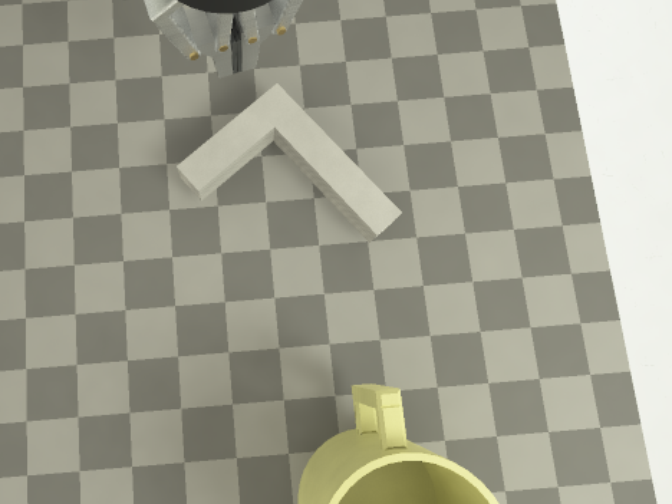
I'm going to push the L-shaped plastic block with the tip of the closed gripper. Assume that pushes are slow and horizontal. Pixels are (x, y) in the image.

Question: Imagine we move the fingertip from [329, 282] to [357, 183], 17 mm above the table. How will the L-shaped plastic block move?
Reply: It slides, and turns counterclockwise by about 25° (seen from above).
